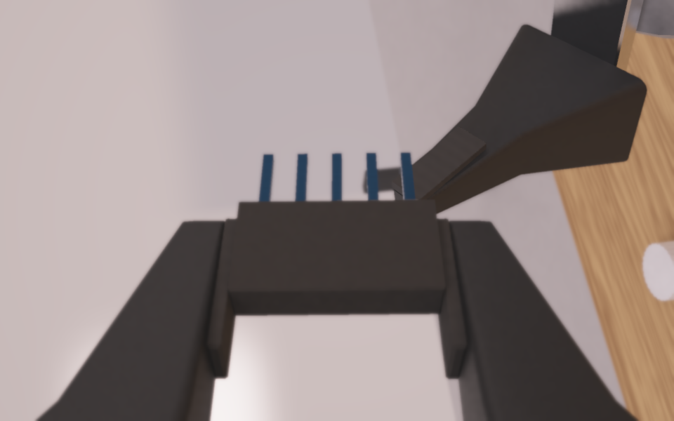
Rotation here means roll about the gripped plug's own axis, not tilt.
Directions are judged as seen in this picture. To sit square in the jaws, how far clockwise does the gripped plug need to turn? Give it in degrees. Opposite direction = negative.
1
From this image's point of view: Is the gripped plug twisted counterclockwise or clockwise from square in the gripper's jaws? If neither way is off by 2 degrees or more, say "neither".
neither
